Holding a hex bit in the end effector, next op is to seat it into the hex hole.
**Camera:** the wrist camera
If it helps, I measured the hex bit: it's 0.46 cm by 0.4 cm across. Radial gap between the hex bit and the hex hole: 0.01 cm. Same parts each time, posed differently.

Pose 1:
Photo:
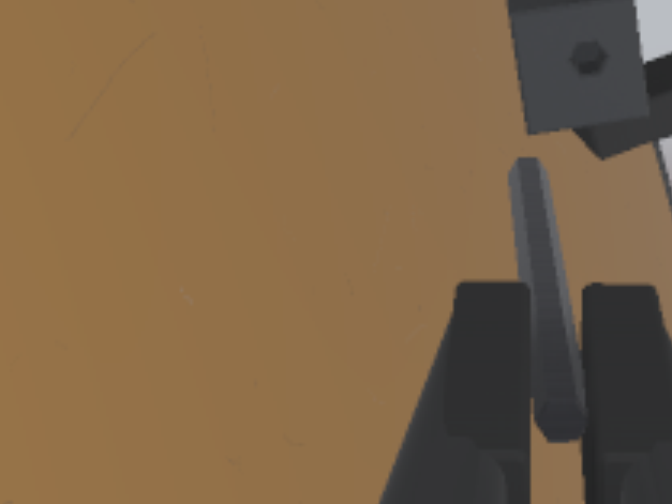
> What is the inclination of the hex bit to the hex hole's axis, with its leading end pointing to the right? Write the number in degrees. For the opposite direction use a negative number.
0.0

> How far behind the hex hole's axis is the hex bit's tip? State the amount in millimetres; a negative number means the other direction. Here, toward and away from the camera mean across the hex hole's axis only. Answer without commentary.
2.0

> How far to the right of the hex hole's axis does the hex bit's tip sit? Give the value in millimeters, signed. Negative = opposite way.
-10.3

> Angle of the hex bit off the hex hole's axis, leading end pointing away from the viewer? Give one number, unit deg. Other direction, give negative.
0.0

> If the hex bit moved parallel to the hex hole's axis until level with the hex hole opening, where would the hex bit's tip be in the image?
(515,90)

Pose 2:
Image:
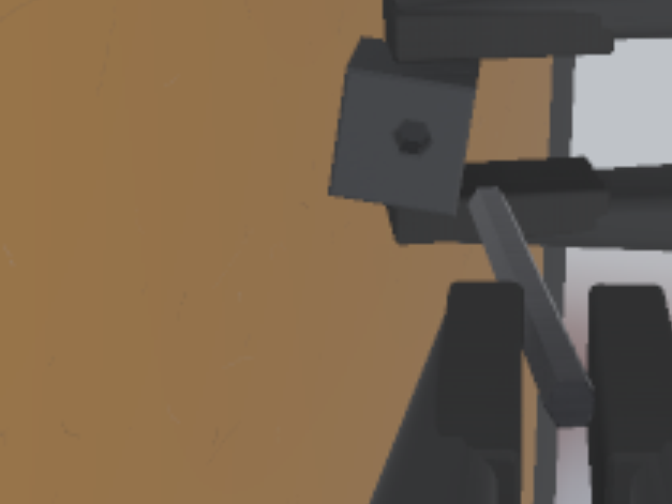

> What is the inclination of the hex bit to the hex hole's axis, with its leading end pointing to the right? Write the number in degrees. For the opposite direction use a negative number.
-8.6

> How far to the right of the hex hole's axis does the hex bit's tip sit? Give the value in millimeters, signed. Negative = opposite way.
10.3

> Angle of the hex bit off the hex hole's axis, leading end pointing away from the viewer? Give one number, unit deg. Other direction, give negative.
4.0

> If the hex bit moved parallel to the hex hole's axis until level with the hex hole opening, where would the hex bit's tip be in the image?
(492,151)

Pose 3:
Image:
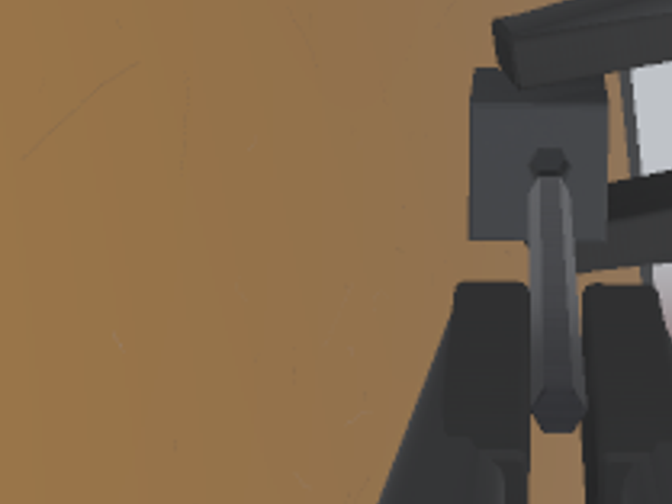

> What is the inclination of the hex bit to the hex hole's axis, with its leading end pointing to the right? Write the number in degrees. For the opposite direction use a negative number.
0.0

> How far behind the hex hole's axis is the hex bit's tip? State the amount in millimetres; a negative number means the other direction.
0.0

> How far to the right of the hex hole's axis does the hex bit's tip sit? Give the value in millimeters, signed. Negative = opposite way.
0.0

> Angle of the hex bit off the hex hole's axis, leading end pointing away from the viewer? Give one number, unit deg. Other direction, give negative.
0.0

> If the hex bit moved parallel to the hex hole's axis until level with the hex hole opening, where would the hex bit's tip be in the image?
(548,167)

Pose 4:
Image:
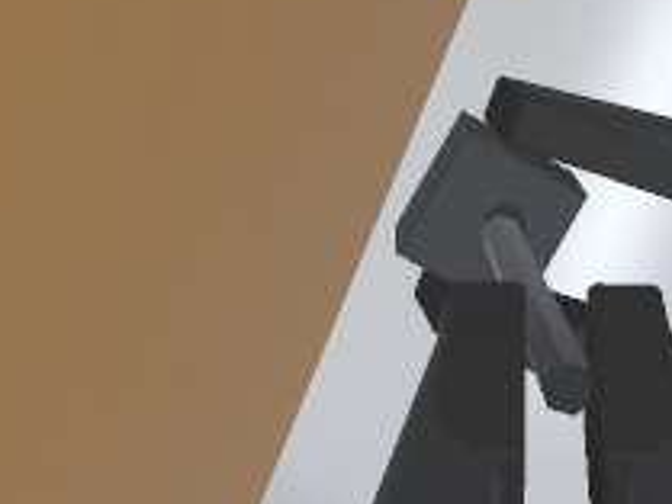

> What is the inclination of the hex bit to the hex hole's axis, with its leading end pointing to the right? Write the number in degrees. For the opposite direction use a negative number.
-2.2

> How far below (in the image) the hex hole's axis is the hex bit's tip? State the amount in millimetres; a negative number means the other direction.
-0.5

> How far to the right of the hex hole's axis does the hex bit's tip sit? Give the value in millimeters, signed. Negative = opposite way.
-1.0

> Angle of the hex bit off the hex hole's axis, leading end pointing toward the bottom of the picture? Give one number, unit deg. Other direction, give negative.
-1.3

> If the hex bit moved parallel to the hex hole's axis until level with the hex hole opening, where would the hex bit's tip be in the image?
(496,220)

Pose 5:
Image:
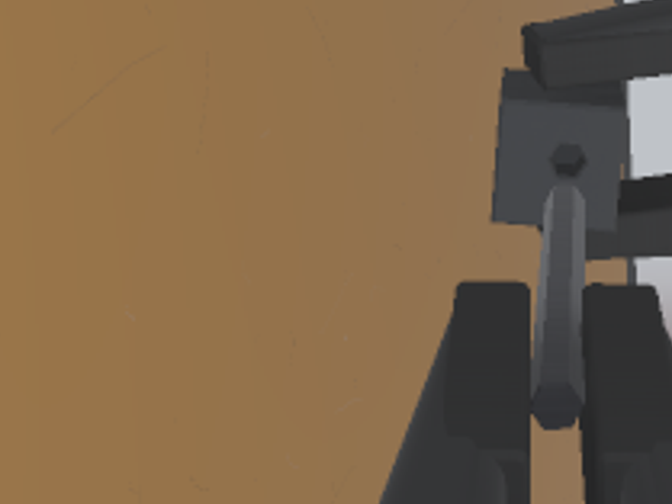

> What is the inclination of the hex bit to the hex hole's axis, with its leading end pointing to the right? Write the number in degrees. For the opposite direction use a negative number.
1.4

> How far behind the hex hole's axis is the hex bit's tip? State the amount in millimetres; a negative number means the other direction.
-3.7

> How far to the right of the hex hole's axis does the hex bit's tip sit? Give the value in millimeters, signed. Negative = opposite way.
-0.4

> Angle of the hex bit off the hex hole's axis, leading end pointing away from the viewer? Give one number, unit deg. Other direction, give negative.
1.1

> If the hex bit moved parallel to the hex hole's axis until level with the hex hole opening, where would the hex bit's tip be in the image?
(563,135)

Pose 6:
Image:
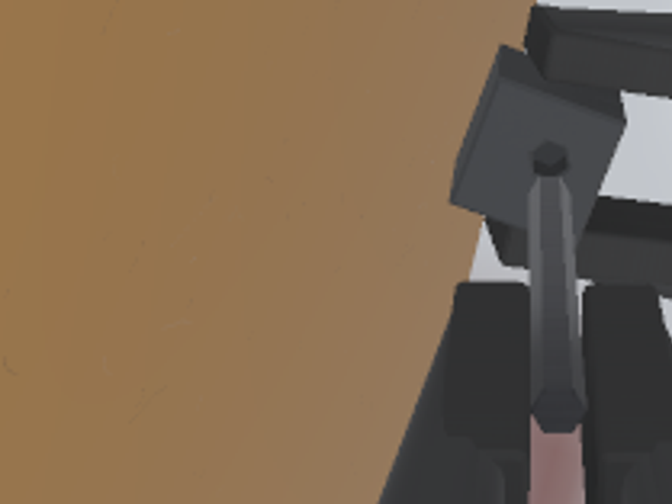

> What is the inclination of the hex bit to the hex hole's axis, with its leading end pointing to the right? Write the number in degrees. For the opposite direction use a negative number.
0.0

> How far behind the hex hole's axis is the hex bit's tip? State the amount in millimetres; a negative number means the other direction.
0.0

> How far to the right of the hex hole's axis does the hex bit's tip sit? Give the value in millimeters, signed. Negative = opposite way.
-0.1

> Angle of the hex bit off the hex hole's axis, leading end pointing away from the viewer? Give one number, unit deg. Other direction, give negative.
0.0

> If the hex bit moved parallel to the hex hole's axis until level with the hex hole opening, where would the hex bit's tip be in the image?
(548,161)

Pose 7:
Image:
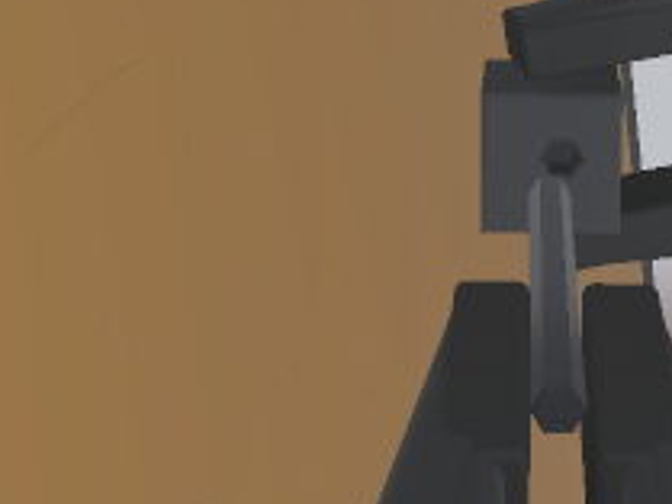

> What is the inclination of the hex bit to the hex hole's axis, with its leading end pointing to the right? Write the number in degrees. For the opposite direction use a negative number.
0.0

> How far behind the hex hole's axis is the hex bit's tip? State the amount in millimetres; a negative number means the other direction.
1.6

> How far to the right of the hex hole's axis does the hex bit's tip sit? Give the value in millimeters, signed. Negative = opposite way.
-1.6

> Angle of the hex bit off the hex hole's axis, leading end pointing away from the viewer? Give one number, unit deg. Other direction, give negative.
0.0

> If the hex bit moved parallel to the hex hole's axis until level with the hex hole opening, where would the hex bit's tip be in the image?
(548,173)

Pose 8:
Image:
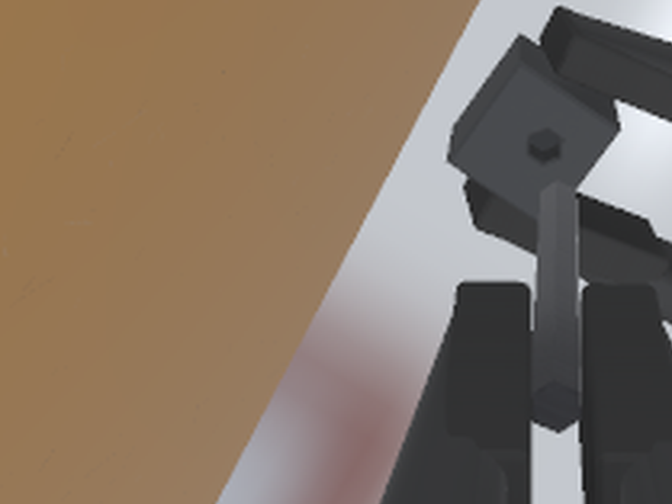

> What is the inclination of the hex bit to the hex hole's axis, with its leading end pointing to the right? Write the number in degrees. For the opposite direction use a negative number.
1.5

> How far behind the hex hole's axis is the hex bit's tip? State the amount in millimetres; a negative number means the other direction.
-2.9

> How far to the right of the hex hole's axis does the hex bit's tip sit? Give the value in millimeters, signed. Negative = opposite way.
1.4

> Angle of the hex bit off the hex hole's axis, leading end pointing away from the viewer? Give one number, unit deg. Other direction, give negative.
1.1

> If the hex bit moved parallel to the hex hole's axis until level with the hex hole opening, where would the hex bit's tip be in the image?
(554,125)
